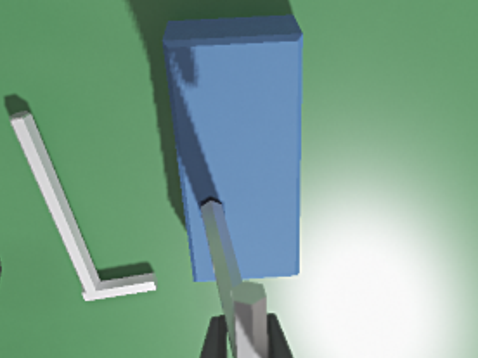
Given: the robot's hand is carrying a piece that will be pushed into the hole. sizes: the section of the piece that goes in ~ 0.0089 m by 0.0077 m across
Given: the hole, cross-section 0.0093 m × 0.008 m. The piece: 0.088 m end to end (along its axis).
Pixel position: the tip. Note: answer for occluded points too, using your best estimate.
[211, 210]
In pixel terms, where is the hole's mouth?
[211, 209]
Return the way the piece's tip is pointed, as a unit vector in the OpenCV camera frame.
[-0.19, -0.67, 0.71]
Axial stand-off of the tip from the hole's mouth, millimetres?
1 mm
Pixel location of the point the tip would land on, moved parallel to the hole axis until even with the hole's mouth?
[211, 209]
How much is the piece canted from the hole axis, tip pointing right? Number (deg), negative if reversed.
-8
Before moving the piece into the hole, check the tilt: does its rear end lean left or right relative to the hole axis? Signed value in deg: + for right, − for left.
8
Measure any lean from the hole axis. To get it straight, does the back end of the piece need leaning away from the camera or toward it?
Toward the camera
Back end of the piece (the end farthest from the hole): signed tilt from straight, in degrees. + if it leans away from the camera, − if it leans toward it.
4°
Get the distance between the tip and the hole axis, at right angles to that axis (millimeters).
0 mm
